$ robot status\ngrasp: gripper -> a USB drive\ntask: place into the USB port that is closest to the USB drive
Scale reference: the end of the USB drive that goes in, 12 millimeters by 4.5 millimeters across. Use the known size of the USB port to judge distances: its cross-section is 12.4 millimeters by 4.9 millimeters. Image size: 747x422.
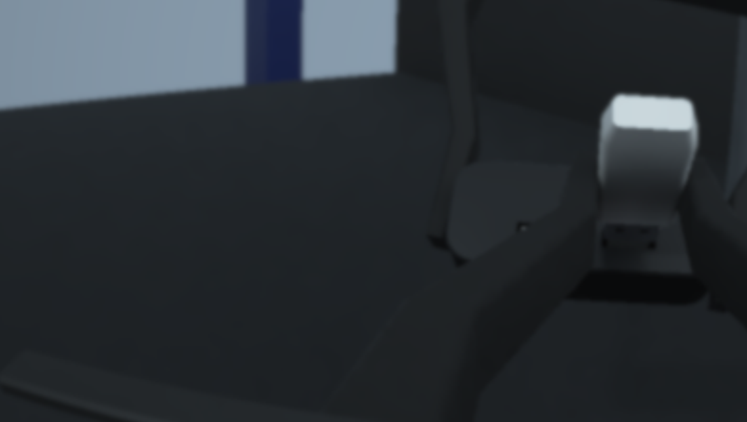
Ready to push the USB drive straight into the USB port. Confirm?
Yes. It's lined up and straight, so guide it straight in.
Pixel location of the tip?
(630,231)
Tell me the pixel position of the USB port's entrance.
(629,238)
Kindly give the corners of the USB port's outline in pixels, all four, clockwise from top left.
(602,227), (656,230), (656,249), (601,246)
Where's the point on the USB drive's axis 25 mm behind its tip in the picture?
(639,181)
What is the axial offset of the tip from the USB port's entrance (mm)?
4.0
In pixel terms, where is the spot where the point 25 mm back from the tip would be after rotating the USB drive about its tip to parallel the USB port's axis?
(639,181)
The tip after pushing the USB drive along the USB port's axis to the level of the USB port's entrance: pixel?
(629,238)
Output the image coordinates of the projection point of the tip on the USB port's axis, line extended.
(630,231)
